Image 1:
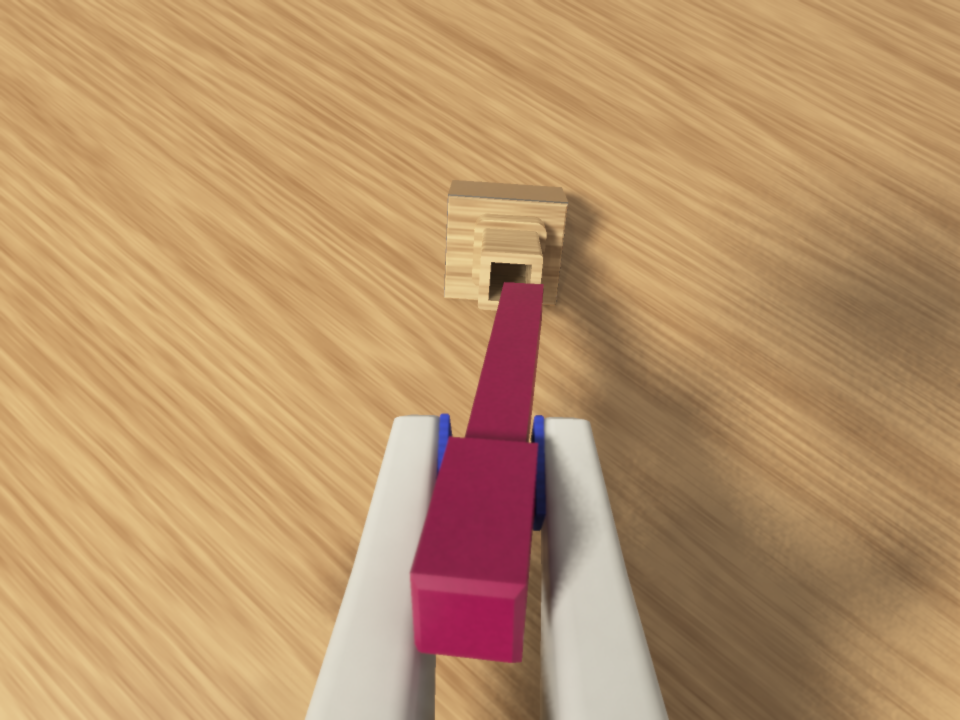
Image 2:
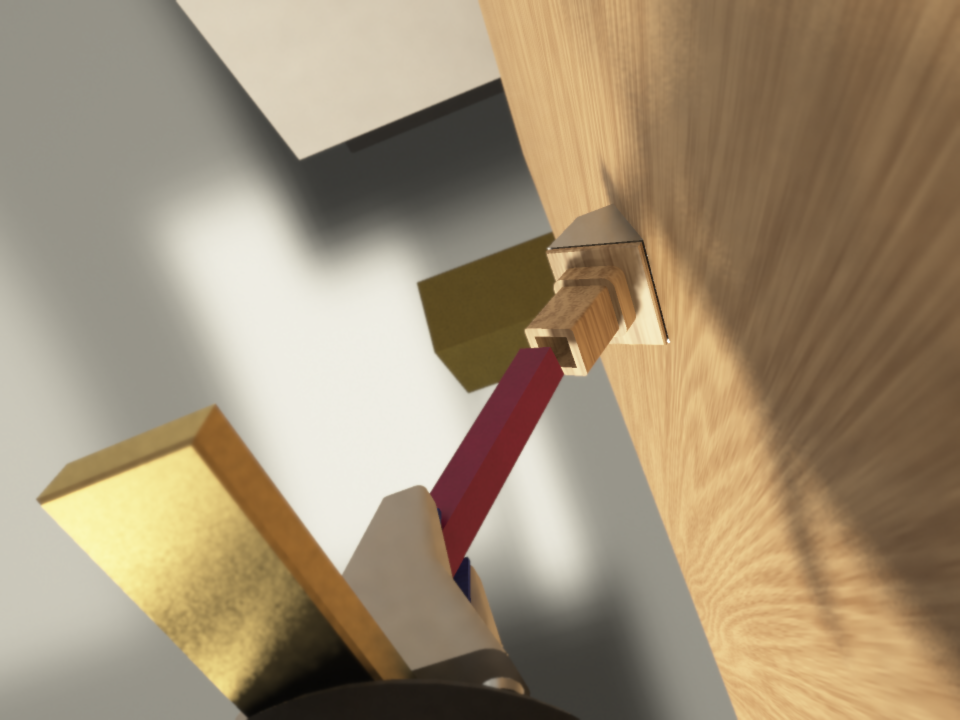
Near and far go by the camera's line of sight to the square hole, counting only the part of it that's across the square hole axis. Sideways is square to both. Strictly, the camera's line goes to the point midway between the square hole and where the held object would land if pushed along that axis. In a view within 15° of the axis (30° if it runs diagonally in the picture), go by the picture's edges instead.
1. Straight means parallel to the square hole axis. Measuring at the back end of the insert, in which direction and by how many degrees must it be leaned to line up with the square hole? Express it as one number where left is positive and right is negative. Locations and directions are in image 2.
+6°

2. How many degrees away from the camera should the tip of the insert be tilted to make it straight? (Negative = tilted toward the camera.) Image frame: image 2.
2°

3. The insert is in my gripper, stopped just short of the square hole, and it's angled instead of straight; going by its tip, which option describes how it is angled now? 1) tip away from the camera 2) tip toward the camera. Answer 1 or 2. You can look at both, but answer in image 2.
2

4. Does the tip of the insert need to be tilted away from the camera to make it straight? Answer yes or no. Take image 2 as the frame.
yes

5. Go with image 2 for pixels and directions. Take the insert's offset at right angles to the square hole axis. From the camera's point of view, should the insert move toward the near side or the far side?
Toward the far side.

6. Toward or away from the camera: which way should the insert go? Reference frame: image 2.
Away from the camera

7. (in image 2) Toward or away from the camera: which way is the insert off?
Toward the camera

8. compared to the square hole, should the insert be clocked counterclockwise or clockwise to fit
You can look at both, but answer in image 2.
clockwise

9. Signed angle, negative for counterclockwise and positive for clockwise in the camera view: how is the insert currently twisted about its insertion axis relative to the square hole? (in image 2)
-3°
